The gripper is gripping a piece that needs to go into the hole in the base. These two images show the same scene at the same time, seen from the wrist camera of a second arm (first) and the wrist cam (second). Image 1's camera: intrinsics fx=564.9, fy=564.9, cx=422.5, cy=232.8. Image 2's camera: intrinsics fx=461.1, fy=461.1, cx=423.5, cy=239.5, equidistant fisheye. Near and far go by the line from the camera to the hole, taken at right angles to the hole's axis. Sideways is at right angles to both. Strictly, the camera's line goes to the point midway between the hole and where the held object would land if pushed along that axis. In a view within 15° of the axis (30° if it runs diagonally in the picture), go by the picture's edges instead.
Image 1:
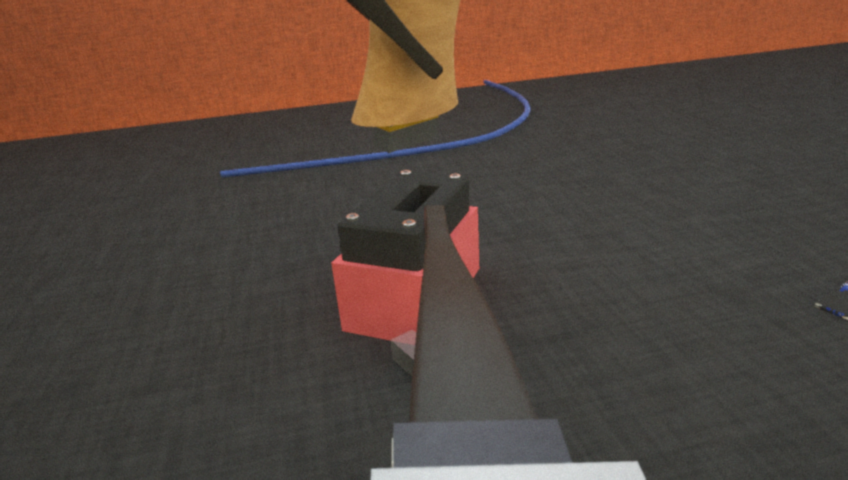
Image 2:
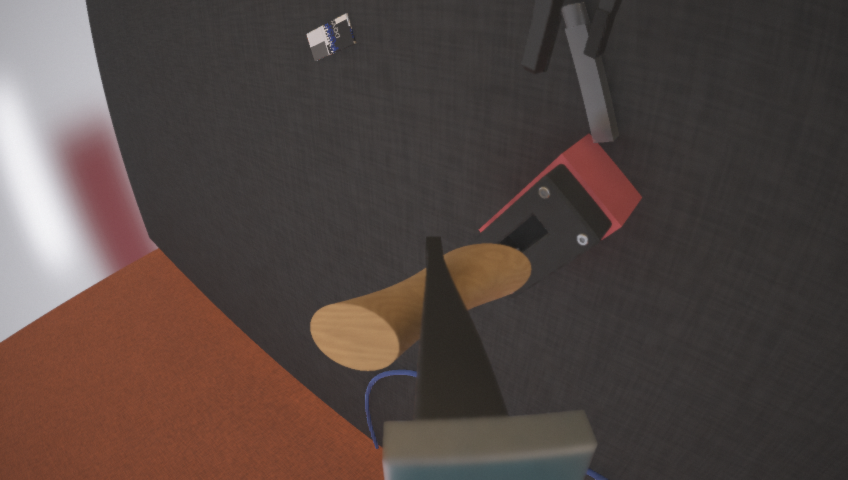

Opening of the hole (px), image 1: [416, 196]
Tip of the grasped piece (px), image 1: [405, 142]
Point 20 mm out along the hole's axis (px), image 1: [412, 152]
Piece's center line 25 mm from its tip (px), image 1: [410, 82]
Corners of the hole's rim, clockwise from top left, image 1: [390, 209], [419, 182], [440, 184], [413, 211]
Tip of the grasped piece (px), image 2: [496, 262]
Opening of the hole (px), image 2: [519, 240]
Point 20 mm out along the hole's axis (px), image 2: [496, 261]
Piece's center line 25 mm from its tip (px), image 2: [455, 283]
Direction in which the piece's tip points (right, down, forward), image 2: [0.73, -0.29, 0.62]
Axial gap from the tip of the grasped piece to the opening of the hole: 26.5 mm
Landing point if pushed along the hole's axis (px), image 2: [527, 234]
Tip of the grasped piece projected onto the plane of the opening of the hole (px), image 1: [410, 201]

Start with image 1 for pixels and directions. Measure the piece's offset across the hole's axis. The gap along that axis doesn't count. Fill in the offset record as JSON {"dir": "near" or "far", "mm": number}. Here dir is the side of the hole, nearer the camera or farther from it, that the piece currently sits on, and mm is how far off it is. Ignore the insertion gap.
{"dir": "near", "mm": 5.8}

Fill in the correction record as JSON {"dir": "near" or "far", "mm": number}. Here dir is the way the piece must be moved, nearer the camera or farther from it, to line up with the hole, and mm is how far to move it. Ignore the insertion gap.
{"dir": "far", "mm": 5.8}

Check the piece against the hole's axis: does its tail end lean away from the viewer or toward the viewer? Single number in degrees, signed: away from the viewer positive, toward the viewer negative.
-5

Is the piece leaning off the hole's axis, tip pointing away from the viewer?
Yes

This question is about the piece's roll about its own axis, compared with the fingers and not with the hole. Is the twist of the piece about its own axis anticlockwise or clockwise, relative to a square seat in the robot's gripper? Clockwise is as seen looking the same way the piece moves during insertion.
Anticlockwise

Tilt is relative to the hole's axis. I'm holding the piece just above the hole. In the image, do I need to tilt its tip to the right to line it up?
Yes

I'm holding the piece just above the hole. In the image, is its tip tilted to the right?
No

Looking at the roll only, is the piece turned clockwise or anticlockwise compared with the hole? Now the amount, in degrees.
19° clockwise

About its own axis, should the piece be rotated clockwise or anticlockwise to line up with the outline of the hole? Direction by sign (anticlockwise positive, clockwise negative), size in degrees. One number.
19

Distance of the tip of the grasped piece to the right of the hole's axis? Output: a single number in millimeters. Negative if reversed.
-2.6

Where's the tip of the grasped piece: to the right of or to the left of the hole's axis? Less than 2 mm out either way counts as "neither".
Left
